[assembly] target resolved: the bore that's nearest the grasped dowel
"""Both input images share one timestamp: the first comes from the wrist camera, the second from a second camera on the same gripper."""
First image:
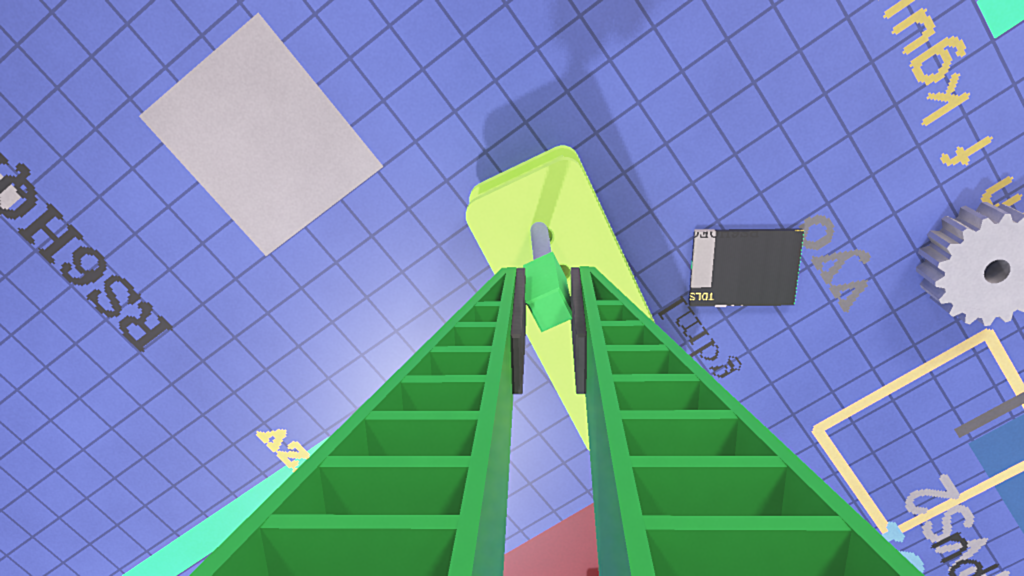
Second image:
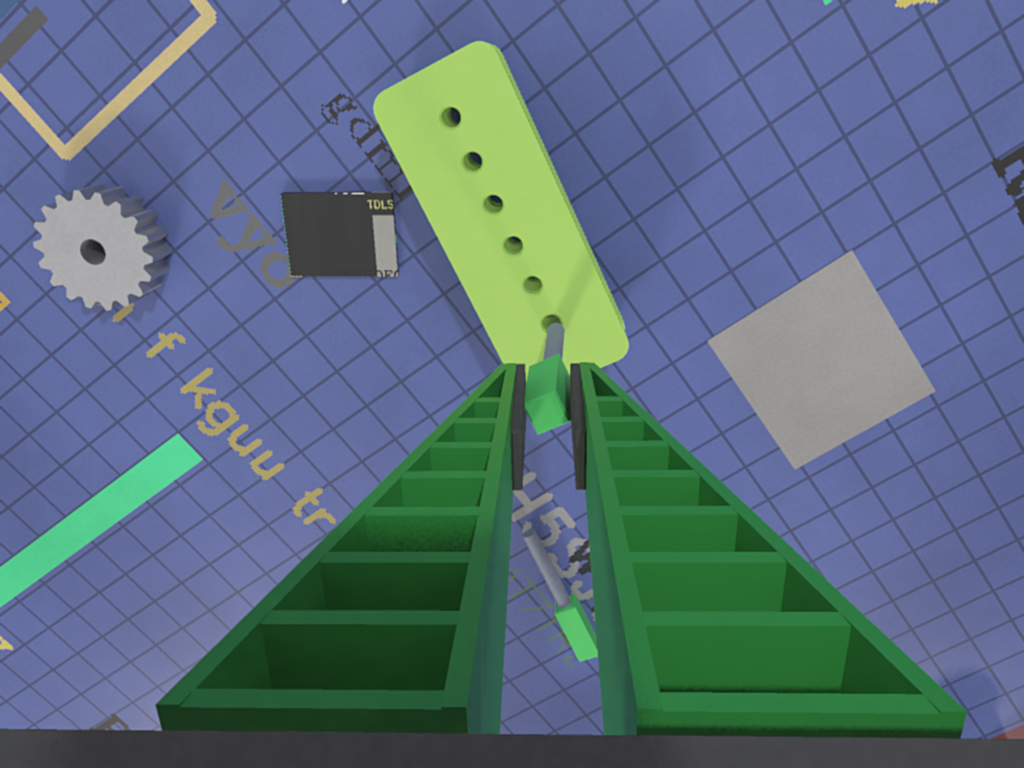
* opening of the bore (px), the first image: (543, 236)
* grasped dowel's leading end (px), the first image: (538, 230)
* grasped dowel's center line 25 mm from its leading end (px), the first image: (543, 263)
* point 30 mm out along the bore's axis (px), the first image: (546, 278)
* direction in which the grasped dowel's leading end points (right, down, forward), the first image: [-0.01, -0.38, 0.93]
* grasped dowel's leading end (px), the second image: (556, 331)
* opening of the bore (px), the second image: (551, 324)
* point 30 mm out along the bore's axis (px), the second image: (549, 364)
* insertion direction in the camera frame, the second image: [0.06, -0.38, 0.92]
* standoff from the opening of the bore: 0.2 mm
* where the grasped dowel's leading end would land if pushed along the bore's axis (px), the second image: (556, 330)
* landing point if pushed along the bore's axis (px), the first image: (538, 230)
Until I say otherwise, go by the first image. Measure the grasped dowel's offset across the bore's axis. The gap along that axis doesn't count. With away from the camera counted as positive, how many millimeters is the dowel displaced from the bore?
-2.0 mm
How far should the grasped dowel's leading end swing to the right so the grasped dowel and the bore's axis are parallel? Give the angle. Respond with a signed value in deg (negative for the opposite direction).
1
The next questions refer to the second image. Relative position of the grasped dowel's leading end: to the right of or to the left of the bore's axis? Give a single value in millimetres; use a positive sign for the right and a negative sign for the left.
1.3
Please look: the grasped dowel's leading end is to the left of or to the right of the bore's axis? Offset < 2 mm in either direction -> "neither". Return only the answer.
neither
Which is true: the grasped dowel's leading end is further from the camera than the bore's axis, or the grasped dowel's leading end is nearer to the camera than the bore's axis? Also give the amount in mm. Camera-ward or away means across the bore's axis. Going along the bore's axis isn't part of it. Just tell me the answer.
1.9 mm further
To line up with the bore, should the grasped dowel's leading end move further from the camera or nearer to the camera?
nearer
